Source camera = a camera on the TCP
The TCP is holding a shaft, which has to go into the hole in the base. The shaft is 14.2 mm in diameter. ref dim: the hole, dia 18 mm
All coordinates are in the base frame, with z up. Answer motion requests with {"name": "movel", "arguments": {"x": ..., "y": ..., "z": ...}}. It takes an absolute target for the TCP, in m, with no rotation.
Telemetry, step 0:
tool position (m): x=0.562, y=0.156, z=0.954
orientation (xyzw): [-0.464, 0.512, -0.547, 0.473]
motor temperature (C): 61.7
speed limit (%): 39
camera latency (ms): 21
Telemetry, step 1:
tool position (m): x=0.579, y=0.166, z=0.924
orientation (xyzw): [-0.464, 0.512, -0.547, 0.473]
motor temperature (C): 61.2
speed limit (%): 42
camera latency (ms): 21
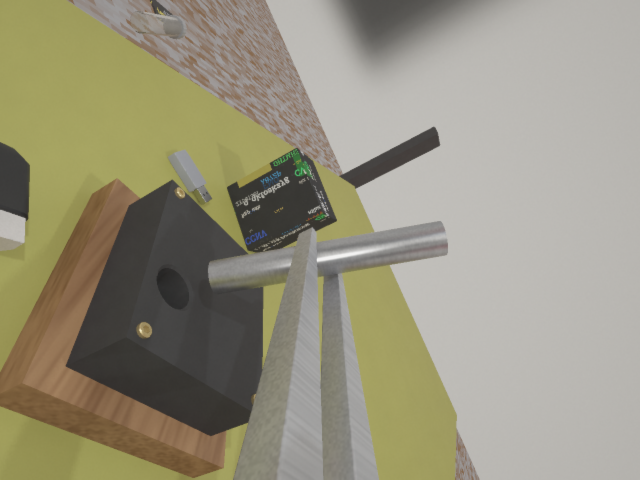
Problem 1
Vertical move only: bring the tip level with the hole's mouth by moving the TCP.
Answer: {"name": "movel", "arguments": {"x": 0.579, "y": 0.166, "z": 0.912}}

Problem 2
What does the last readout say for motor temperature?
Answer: 61.2 C

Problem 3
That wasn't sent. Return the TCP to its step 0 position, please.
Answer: {"name": "movel", "arguments": {"x": 0.562, "y": 0.156, "z": 0.954}}
